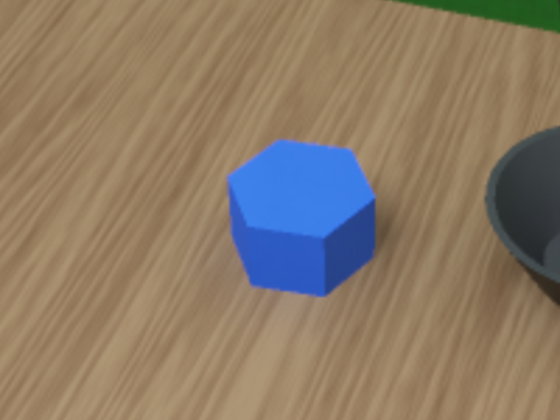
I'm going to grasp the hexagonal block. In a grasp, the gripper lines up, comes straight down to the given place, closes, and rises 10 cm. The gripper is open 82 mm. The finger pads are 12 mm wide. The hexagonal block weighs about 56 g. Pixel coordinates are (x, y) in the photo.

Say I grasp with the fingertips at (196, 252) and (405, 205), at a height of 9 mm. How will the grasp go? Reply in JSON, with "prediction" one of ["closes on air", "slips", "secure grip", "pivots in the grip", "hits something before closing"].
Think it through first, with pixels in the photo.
Way in: clear.
The fingers overlap it by 22 mm from their tips.
Width at the pads: 47 mm
Once gripped, the pads press on it head-on.
Weight: about 56 g
Center of mass: (301, 217), 1 mm horizontally from the middle of where it's gripped
The pads can hold that.
Answer: {"prediction": "secure grip"}
